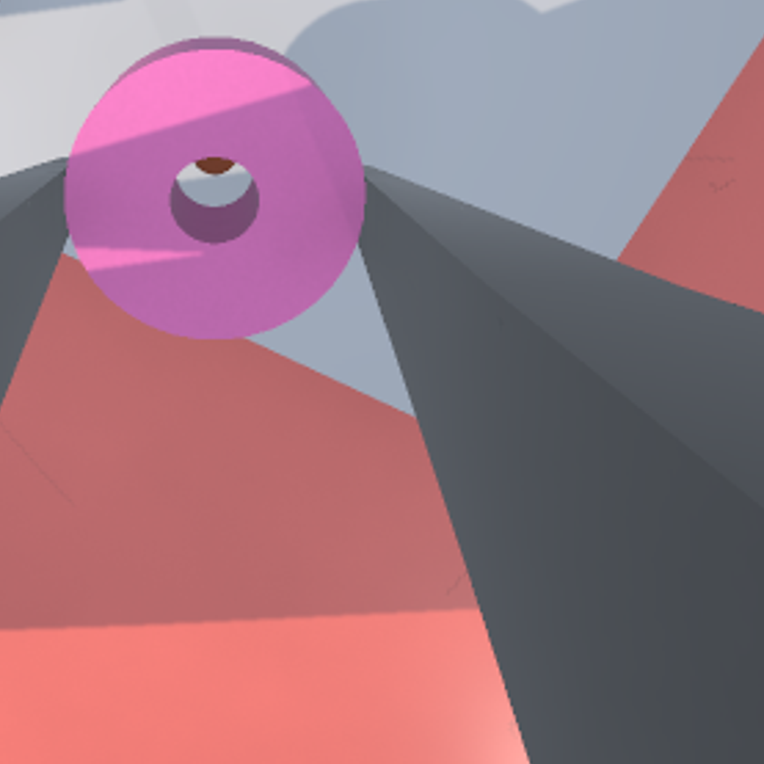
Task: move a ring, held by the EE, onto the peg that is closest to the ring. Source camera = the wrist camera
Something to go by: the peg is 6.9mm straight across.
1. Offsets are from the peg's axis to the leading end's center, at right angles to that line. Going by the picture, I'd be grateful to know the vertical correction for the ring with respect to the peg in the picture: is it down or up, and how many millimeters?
Up, 1.7 mm

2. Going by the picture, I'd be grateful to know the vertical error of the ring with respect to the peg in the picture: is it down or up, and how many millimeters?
Down, 1.7 mm

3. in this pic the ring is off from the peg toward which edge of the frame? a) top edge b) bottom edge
b
